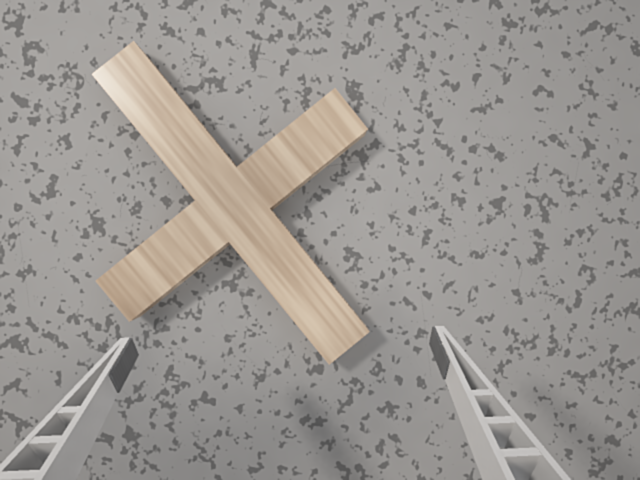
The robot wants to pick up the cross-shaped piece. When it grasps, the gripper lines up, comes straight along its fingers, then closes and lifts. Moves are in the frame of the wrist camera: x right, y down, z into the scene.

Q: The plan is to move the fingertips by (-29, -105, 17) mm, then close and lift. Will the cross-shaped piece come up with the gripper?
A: No
